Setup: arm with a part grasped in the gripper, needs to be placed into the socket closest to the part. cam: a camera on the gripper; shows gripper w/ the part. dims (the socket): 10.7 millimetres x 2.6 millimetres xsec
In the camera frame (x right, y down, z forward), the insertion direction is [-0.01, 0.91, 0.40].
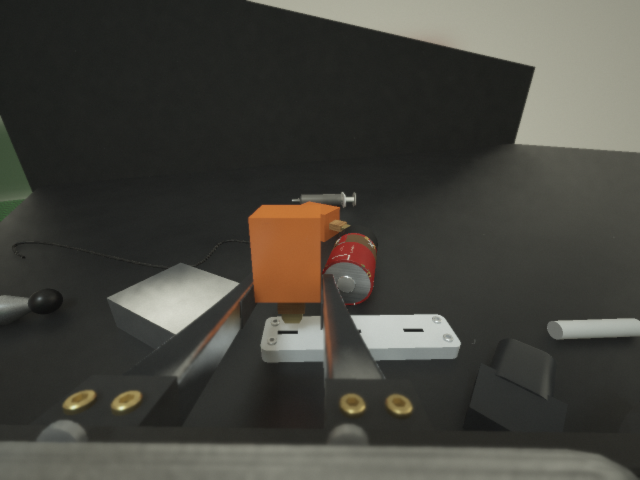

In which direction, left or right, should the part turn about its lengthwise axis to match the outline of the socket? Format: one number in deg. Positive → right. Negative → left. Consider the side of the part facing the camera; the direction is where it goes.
2
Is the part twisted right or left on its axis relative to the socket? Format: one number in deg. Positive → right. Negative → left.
-2
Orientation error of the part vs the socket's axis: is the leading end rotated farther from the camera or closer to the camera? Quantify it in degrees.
Closer, 6°
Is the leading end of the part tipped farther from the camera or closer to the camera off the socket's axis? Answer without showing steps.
Closer
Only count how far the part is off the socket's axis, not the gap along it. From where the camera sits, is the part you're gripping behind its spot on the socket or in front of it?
In front
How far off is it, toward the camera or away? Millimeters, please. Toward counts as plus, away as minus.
+2 mm
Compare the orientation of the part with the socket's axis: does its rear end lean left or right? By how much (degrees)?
0°
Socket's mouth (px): [287, 332]
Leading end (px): [292, 322]
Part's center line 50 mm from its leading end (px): [288, 226]
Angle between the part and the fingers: 81°
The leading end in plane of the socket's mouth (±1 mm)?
No
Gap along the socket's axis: 8 mm
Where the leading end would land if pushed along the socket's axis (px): [292, 334]
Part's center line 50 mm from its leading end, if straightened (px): [288, 230]
